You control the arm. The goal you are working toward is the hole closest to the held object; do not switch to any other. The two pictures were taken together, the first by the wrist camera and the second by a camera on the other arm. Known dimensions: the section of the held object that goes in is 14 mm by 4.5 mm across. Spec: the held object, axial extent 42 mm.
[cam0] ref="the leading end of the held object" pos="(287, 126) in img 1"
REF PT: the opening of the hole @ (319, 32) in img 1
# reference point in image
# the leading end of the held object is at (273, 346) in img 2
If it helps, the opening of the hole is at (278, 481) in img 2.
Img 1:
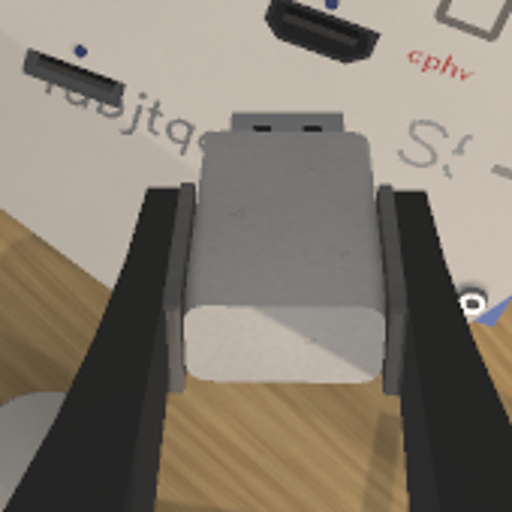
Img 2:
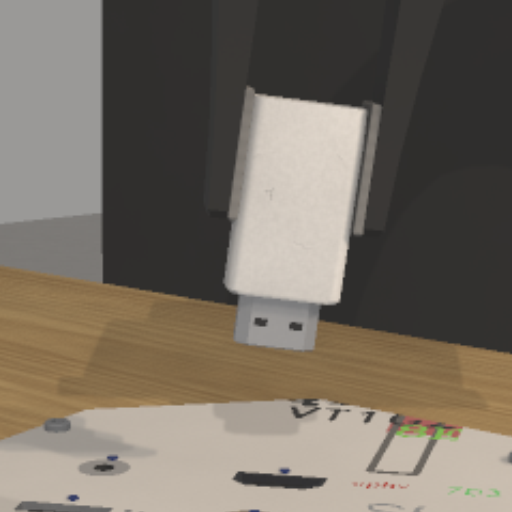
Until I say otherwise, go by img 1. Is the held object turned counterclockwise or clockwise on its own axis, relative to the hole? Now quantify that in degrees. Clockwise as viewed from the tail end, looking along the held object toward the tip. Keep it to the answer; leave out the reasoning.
Counterclockwise, 19 deg
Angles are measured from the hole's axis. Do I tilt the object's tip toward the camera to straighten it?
Yes.
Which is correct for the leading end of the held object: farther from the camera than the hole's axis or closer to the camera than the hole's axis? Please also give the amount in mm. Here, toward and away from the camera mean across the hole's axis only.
Closer, 0.2 mm
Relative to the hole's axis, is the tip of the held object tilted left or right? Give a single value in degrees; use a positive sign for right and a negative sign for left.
-7
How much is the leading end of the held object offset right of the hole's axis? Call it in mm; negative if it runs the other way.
-0.9
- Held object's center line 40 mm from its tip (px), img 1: (284, 330)
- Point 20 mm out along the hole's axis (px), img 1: (299, 108)
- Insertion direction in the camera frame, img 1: [0.18, -0.52, 0.84]
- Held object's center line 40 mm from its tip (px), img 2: (307, 115)
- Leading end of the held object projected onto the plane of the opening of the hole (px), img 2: (273, 480)
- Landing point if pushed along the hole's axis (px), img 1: (313, 30)
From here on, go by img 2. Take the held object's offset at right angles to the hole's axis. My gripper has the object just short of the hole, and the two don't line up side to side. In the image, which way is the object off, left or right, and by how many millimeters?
Left, 0.9 mm
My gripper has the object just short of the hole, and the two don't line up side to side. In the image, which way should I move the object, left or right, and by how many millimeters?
Right, 0.9 mm
